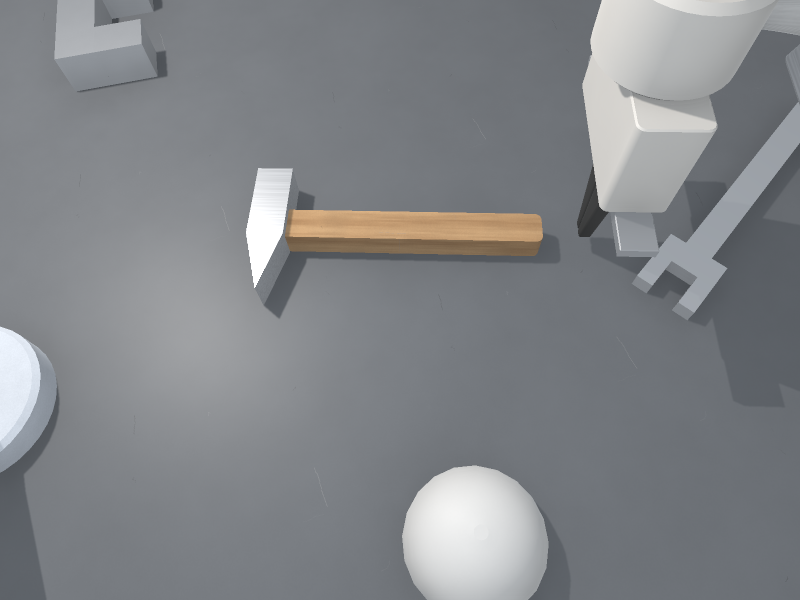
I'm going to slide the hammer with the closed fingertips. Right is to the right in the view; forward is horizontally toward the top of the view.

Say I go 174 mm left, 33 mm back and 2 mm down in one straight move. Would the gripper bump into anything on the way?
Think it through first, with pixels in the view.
Path of the gripper's tip: [583, 229] to [307, 279]
Height above the table: 12 mm to 11 mm
After 24 mm, a finger hits the hammer at [542, 229].
Answer: Yes.
